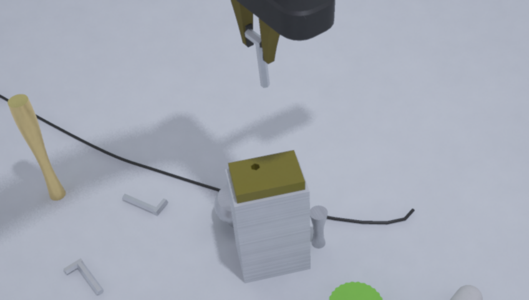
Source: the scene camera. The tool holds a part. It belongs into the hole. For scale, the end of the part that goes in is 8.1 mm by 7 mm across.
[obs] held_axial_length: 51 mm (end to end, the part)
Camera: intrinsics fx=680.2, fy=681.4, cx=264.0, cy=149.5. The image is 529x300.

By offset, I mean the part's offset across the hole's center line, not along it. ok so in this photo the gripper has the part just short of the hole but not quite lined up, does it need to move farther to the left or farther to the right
farther to the left
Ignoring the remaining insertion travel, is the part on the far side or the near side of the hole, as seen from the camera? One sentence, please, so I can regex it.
It is on the far side.
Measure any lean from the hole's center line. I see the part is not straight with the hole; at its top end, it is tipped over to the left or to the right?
It is tipped to the left.
